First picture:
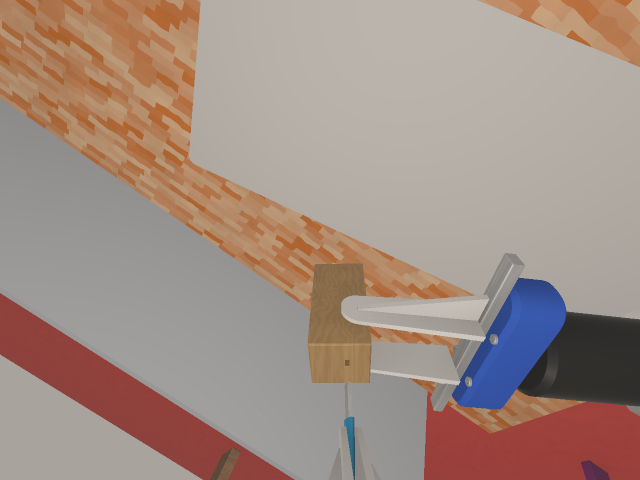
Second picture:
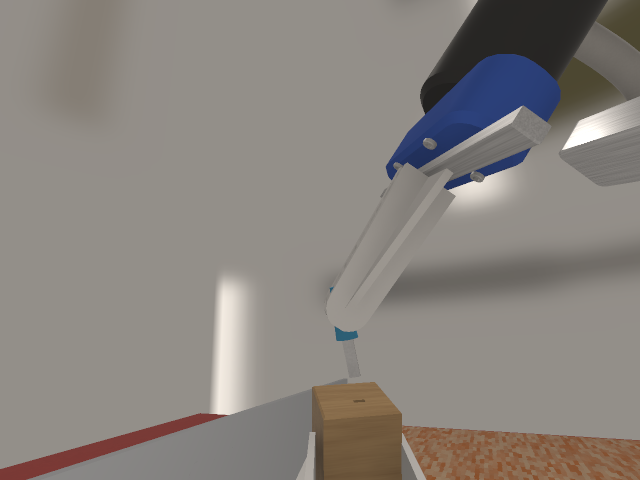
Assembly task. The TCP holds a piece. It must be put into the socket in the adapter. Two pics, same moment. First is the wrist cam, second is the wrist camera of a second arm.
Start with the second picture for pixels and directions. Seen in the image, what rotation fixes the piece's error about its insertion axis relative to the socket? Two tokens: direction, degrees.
anticlockwise 16
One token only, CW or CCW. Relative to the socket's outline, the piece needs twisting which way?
CCW
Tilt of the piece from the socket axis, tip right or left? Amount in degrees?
11 degrees right
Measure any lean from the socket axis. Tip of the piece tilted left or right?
Right
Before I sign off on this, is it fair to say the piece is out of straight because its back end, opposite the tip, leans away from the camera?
No
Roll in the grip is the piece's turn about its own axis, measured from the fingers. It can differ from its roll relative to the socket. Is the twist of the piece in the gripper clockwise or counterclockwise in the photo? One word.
clockwise
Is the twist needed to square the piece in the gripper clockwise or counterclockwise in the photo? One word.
counterclockwise
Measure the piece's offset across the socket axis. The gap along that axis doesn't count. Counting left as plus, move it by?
-1.6 mm
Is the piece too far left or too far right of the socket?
left
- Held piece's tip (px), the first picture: (347, 383)
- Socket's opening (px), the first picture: (347, 363)
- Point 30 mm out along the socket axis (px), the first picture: (349, 427)
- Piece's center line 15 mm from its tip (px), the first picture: (349, 419)
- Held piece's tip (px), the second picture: (354, 376)
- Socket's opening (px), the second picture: (359, 400)
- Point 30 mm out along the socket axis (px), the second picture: (358, 324)
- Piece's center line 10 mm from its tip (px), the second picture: (349, 351)
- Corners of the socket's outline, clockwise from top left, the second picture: (352, 400), (363, 399), (365, 401), (354, 402)
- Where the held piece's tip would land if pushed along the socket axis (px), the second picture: (355, 401)
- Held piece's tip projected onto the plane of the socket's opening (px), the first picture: (347, 365)
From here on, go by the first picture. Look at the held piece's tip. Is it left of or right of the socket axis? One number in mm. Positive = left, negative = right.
0.1
